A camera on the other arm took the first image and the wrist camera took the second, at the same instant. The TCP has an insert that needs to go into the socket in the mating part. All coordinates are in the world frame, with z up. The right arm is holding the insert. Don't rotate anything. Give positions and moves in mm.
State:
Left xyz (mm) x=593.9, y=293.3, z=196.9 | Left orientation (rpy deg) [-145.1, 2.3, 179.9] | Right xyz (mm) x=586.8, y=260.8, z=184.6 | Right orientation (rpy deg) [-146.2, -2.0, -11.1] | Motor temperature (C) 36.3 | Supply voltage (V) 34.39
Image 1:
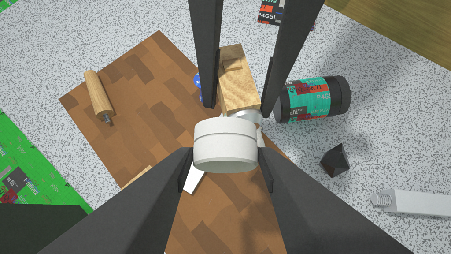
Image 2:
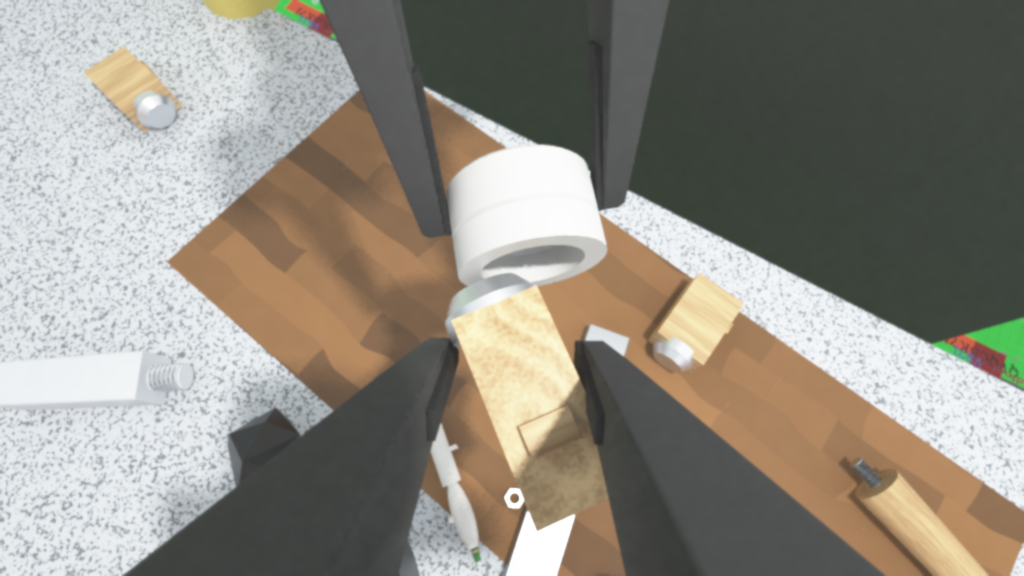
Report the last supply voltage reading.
34.39 V
